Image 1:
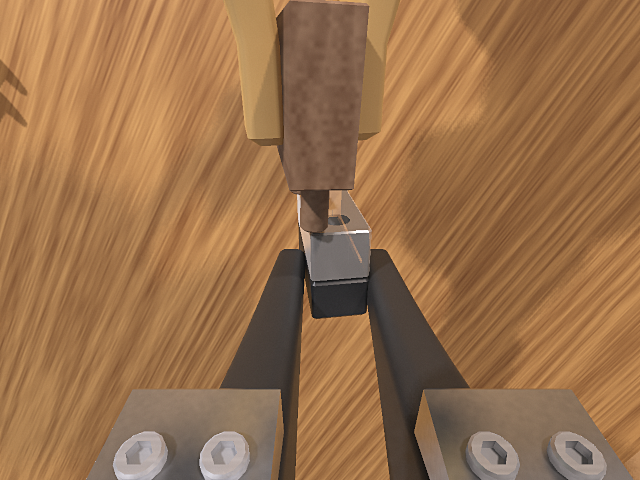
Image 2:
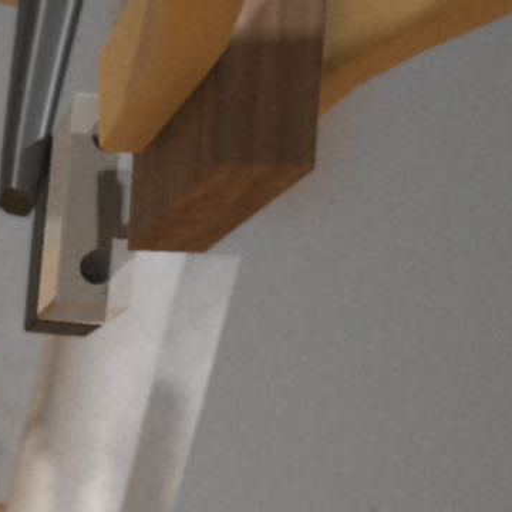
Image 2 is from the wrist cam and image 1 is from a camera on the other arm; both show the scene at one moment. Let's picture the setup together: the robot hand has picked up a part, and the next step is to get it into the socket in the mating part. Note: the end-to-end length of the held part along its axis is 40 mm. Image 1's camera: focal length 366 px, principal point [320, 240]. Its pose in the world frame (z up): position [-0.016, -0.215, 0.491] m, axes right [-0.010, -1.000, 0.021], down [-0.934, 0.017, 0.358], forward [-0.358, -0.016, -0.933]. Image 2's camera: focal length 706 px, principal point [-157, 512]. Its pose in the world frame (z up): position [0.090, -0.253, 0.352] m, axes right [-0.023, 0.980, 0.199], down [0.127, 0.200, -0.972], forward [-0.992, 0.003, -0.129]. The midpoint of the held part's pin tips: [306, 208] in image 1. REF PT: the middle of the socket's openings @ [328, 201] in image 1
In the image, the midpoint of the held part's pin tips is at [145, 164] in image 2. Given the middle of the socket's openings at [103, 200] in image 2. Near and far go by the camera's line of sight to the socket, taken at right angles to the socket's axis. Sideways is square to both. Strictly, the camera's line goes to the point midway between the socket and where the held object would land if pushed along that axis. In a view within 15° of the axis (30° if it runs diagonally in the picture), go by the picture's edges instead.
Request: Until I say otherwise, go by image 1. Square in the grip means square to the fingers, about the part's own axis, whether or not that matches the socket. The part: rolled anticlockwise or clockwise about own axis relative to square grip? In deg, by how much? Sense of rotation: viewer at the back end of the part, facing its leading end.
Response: clockwise, 3°

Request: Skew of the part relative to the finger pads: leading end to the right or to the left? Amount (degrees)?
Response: left, 3°

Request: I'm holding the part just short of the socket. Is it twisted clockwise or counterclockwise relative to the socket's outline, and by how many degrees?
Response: Counterclockwise, 2 degrees.

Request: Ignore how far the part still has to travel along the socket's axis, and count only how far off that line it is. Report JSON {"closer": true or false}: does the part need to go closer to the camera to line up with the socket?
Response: {"closer": false}

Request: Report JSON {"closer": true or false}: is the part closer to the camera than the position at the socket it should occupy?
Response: {"closer": true}

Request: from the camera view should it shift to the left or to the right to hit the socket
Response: to the right

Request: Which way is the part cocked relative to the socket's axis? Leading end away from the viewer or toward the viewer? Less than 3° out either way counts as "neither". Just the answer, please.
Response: neither

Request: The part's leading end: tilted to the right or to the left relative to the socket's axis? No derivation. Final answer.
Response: left

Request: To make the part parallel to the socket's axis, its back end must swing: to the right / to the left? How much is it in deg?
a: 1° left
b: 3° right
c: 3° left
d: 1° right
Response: c
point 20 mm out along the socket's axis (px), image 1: [328, 122]
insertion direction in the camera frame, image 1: [0.01, 0.89, 0.45]
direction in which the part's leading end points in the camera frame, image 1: [-0.04, 0.89, 0.45]
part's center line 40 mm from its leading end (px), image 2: [274, 3]
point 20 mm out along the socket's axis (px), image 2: [153, 144]
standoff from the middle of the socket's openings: 1.2 mm
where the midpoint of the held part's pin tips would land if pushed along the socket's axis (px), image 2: [142, 168]
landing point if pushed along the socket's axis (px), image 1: [306, 212]

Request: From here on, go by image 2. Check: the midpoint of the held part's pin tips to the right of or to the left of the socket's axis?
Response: right

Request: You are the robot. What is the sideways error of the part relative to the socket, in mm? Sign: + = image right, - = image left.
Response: +1.3 mm
